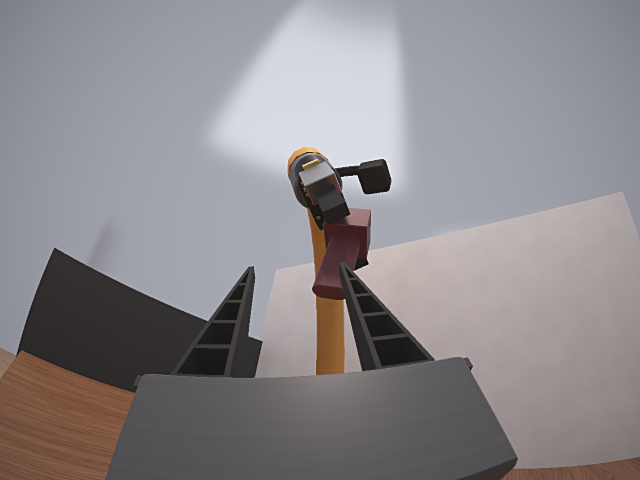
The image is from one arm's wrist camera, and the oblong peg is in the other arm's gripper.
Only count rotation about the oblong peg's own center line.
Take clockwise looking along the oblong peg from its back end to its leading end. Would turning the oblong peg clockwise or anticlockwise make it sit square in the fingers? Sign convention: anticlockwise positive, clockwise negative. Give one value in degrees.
-16.8

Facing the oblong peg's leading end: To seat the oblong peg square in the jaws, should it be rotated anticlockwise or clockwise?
anticlockwise

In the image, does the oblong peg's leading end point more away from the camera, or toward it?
toward
